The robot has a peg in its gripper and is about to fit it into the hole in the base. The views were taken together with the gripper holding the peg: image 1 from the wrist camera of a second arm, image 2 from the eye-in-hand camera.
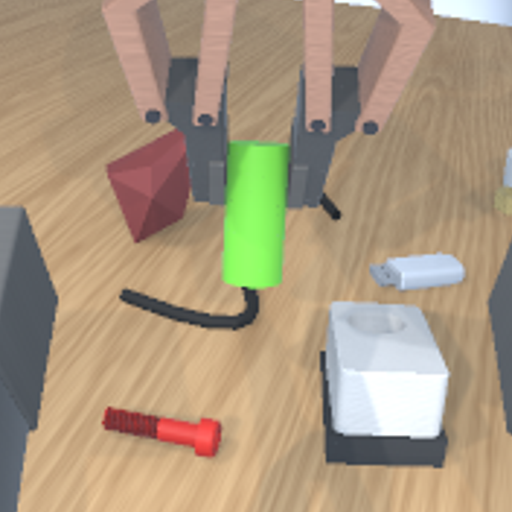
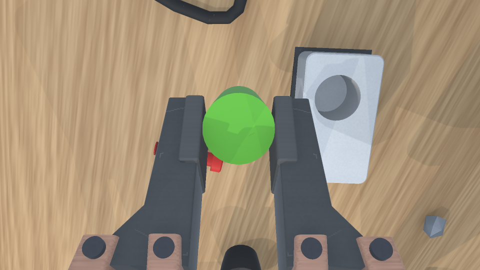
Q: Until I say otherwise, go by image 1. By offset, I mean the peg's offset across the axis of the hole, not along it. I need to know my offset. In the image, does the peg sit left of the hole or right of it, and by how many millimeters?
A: Left of it, 44.3 mm
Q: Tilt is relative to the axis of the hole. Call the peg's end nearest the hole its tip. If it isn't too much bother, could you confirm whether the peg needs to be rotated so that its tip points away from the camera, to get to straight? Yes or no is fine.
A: Yes
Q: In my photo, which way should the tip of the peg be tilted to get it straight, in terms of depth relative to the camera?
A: Away from the camera
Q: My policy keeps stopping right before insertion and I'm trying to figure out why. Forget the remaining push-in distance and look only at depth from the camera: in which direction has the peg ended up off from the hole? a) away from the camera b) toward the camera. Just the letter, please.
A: b
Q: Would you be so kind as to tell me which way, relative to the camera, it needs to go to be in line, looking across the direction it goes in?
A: Away from the camera
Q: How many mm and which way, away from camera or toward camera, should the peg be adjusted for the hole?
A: 7.6 mm away from the camera.
